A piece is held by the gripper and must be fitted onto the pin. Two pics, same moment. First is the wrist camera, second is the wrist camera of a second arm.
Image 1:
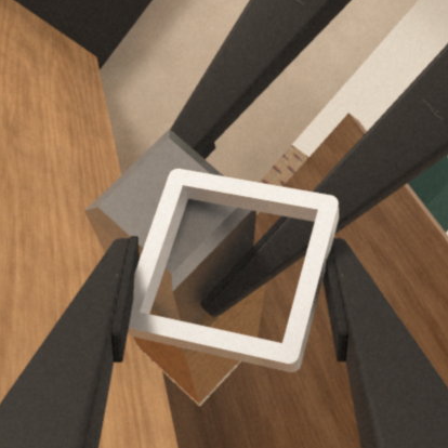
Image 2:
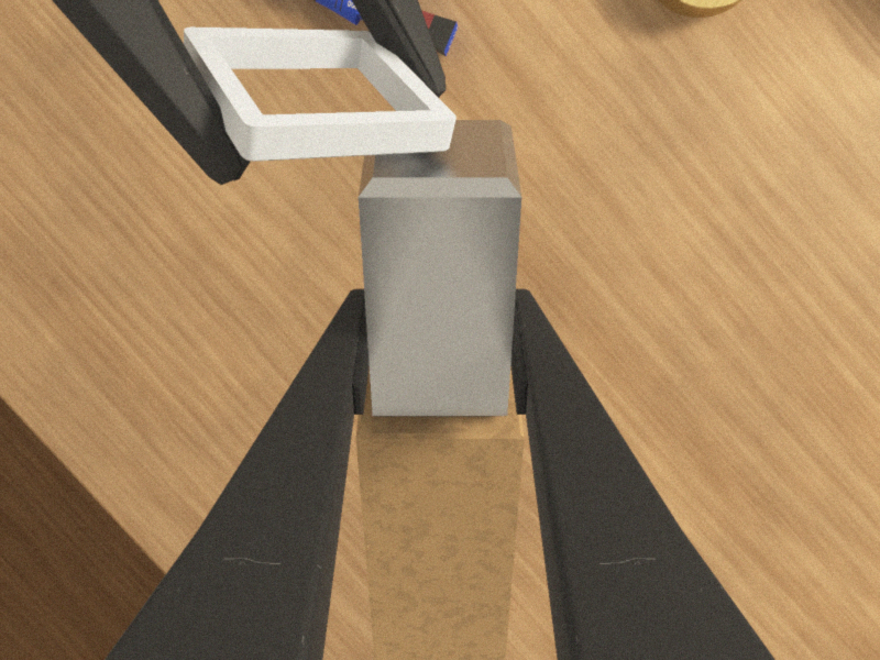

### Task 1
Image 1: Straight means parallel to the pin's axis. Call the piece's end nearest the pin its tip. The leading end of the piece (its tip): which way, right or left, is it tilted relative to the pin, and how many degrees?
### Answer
Right, 8°
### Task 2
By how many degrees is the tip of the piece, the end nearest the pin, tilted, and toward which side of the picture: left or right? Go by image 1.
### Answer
8° to the right
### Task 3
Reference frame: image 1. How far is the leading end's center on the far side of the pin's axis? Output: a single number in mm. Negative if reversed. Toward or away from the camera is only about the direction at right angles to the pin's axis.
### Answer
-15.9
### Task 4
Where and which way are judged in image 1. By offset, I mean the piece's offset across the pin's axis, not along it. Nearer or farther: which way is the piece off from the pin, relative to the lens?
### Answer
Nearer
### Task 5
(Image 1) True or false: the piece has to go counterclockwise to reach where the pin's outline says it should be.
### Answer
False.
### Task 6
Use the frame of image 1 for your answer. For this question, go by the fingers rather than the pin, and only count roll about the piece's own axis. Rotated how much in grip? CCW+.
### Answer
-16°
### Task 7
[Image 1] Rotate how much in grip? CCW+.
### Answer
+16°
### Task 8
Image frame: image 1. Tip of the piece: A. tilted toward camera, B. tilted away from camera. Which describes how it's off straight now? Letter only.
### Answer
A
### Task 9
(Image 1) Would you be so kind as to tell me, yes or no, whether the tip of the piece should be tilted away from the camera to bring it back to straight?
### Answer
Yes
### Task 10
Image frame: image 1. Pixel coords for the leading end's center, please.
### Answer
(234, 272)
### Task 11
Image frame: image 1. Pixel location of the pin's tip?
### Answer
(170, 204)
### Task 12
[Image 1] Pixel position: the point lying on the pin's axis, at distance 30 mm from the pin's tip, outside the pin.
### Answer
(157, 136)
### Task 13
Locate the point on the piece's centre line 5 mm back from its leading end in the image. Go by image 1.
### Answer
(230, 260)
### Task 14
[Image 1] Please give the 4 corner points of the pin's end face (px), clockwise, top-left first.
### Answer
(97, 206), (168, 137), (242, 201), (171, 273)
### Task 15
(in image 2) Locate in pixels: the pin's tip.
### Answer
(440, 147)
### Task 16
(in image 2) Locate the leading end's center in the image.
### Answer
(313, 104)
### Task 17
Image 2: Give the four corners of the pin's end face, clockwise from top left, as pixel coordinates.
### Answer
(379, 119), (500, 119), (507, 177), (372, 177)
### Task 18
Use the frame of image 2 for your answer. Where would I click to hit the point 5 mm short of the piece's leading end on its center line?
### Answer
(317, 72)
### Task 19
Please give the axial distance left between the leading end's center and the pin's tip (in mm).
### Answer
5.5 mm
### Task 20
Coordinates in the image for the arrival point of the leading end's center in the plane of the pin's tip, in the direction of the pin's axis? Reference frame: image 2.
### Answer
(317, 139)
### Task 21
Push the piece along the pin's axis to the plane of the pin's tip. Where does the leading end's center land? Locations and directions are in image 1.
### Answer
(234, 280)
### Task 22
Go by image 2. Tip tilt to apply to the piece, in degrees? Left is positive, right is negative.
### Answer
-12°
